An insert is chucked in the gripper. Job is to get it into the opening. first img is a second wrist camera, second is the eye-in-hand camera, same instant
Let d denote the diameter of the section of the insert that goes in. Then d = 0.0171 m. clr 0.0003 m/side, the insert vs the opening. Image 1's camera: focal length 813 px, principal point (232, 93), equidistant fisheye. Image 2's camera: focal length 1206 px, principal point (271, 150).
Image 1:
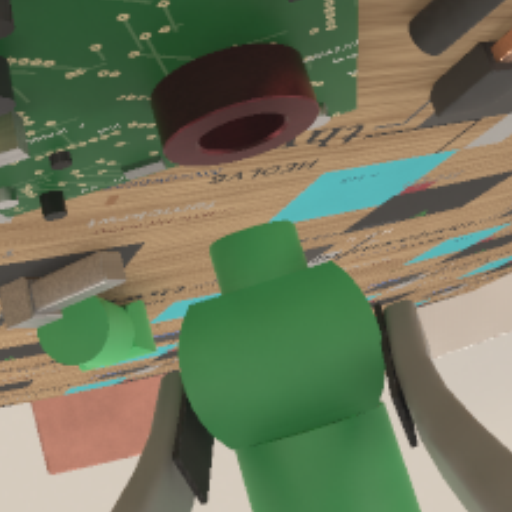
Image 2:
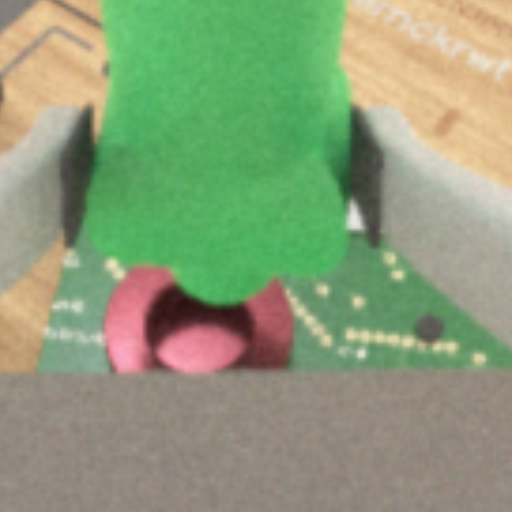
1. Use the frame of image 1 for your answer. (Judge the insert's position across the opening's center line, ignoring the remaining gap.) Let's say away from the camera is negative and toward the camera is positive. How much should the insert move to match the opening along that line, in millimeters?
+1.2 mm

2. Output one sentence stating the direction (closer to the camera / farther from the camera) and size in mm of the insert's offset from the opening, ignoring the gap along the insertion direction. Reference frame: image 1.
The insert is 1.2 mm farther from the camera.

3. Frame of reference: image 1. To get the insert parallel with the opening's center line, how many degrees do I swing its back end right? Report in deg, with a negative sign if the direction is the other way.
0

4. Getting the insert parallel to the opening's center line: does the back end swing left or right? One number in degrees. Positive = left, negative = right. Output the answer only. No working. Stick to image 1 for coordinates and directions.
0

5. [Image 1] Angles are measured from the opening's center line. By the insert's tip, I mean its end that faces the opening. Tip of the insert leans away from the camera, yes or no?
No

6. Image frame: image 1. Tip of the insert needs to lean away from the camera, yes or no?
Yes
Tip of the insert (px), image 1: (251, 235)
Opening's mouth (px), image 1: (242, 134)
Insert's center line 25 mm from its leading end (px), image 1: (289, 360)
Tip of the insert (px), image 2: (224, 258)
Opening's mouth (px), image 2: (199, 322)
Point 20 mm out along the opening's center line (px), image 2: (196, 259)
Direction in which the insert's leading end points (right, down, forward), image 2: [-0.03, 0.63, 0.78]
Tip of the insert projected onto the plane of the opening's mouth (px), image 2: (224, 319)
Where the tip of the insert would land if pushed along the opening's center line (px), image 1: (223, 142)
